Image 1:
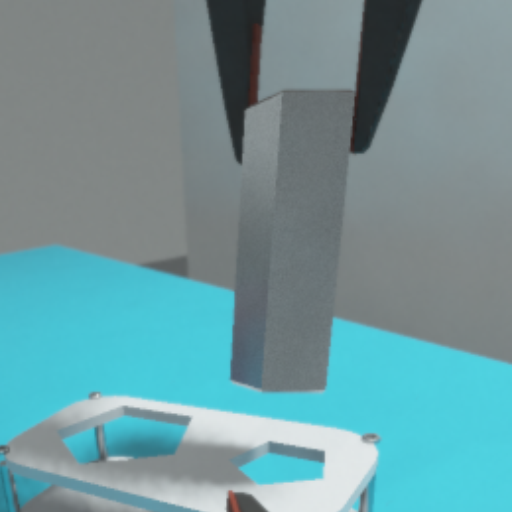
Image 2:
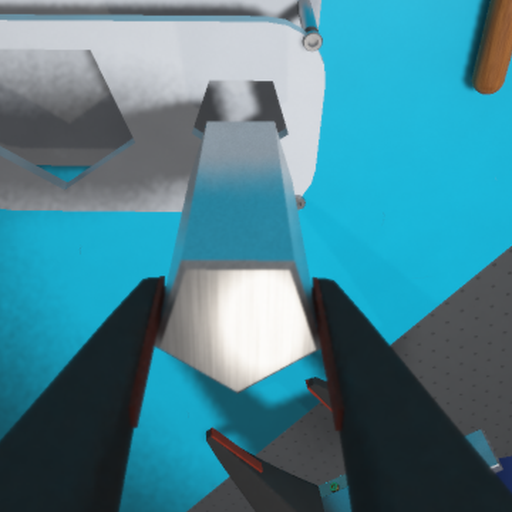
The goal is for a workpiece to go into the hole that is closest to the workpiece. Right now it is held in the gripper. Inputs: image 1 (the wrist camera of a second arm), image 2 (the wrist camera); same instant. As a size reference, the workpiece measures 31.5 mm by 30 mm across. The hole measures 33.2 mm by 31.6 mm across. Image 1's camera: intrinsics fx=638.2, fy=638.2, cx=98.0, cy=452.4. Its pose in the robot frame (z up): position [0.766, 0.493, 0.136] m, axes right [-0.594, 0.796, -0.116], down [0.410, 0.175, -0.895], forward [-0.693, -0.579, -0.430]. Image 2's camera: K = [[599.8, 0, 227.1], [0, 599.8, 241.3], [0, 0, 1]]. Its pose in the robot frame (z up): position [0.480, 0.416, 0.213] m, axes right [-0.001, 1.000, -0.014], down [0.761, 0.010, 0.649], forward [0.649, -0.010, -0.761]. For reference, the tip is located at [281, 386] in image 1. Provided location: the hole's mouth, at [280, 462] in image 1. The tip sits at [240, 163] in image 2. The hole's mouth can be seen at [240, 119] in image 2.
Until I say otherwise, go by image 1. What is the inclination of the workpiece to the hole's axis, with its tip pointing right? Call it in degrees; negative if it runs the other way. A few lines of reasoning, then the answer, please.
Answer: Tip at [281, 386]
50 mm back along its center line: [294, 221]
If it were straight, that would be at [282, 223]
The difference has a component of 12.2 px right
At about 3.55 px/mm, that's 12.2 / 3.55 = 3.4 mm
Its rear end leans asin(3.4 / 50) = 4° that way, so its tip points left
So: -4

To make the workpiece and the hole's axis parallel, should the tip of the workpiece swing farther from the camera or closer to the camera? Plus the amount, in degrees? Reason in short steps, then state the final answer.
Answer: If it were straight, the workpiece would be seen about 69° from end-on
It's seen about 81° from end-on
Its rear end leans 81 - 69 = 12° farther from the camera, so its tip points closer to the camera
So: 12° farther
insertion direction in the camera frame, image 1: [0.12, 0.90, 0.43]
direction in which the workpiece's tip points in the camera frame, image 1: [0.00, 0.96, 0.27]
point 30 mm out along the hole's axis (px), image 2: [240, 169]
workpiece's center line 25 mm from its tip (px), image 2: [239, 197]
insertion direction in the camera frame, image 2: [0.01, -0.65, 0.76]
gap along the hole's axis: 27.4 mm
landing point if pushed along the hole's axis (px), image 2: [240, 118]
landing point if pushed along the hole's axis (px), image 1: [280, 461]
